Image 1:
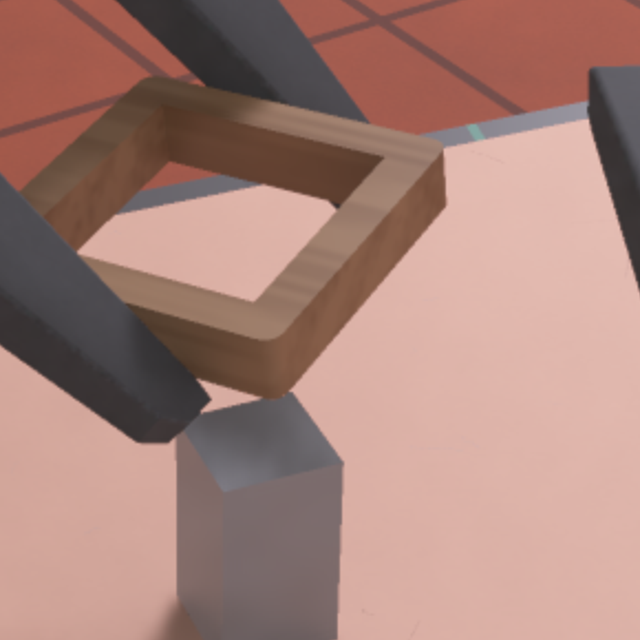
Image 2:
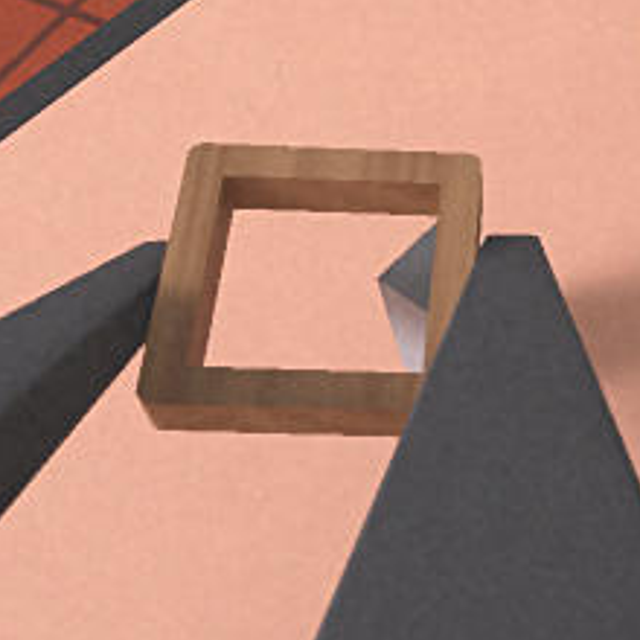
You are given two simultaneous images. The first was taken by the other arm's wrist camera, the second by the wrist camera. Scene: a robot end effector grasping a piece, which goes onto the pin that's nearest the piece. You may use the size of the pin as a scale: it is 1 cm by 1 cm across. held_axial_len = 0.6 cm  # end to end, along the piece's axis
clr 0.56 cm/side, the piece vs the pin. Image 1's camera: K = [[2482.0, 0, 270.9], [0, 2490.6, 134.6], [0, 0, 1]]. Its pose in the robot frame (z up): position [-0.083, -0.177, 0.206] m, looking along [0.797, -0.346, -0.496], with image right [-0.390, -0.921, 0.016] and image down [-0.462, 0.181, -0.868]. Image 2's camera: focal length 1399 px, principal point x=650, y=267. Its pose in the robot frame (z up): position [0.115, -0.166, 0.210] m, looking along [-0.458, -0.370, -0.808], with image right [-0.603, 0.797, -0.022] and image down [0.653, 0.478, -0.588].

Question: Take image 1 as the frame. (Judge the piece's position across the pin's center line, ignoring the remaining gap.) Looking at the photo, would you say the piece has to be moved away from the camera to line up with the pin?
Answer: No
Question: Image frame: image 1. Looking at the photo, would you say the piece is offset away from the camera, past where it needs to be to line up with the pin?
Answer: Yes
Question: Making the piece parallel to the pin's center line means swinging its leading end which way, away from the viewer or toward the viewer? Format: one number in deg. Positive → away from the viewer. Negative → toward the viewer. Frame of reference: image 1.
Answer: -3
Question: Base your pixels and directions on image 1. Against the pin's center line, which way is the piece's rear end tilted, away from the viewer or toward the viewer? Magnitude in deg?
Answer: 3 degrees toward
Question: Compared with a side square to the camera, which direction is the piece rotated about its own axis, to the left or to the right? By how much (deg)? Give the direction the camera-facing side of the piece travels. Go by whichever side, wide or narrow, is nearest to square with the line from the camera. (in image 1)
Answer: 35 degrees left
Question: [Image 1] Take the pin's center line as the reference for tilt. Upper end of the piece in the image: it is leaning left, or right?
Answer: left
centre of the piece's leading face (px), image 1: x=212, y=256
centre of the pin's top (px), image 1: x=258, y=440
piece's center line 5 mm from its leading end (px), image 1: x=206, y=204
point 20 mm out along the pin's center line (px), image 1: x=262, y=220
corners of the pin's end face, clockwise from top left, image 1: x=175, y=418, x=292, y=391, x=343, y=462, x=223, y=492
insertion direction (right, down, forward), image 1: [-0.02, 0.87, 0.50]
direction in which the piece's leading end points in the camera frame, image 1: [0.08, 0.84, 0.53]
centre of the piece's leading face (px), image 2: x=326, y=301
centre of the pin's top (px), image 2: x=442, y=270
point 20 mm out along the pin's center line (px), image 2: x=412, y=147
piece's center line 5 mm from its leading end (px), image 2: x=320, y=274
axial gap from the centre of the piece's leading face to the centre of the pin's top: 8.6 mm
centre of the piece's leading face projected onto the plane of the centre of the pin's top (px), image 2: x=344, y=349
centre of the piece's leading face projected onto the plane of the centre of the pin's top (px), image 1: x=211, y=344
